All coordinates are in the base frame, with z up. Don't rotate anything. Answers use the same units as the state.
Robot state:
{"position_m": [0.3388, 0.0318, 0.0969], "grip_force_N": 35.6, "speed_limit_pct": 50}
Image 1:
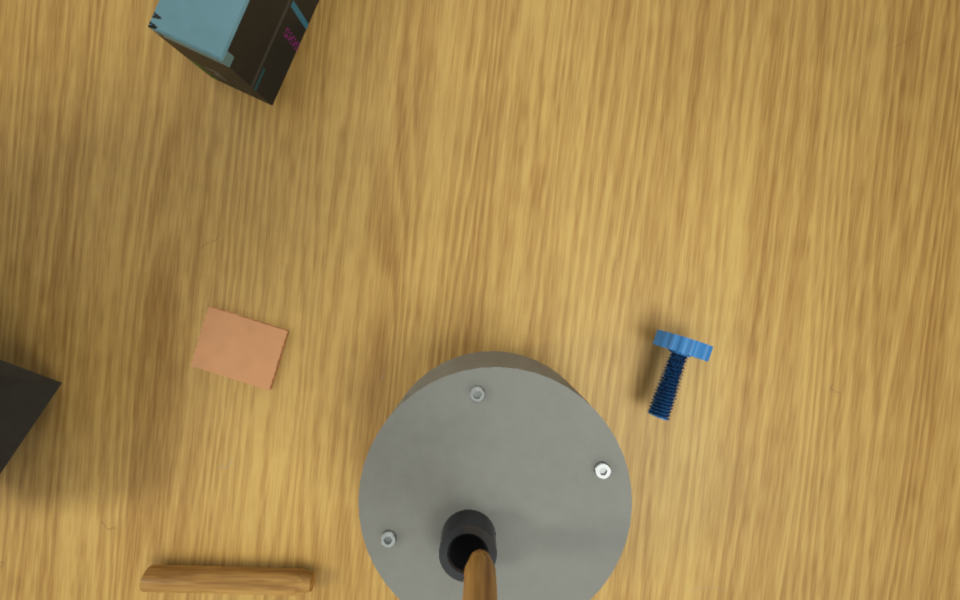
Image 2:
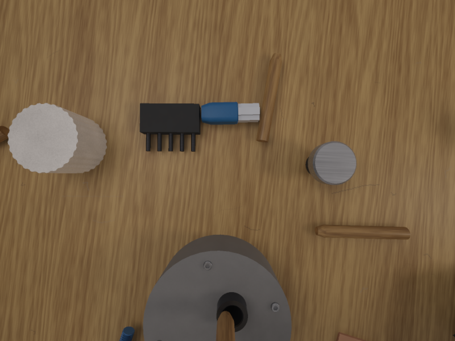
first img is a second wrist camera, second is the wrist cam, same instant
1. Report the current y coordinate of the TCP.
0.0318

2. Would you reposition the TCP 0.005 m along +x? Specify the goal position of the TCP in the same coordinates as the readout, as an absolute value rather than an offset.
[0.3438, 0.0318, 0.0969]
